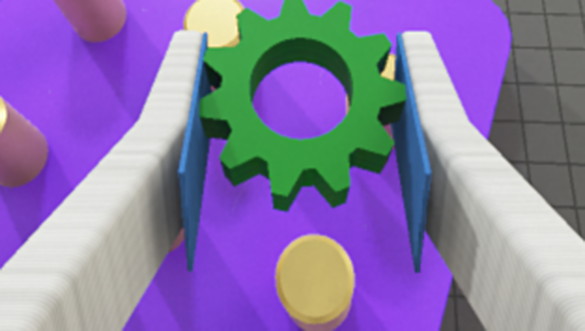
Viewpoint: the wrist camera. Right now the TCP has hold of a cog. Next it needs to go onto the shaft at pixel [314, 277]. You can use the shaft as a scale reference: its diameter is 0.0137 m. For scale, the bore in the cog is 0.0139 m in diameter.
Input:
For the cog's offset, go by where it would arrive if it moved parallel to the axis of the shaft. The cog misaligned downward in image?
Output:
No
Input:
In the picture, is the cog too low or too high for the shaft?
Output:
It's too high in the picture.
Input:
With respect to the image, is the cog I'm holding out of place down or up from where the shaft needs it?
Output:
up
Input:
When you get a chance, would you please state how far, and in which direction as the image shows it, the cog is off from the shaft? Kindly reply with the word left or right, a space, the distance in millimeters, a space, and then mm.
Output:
left 1 mm
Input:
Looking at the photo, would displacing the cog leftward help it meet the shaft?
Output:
No
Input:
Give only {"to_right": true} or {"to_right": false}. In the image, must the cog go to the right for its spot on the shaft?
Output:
{"to_right": true}
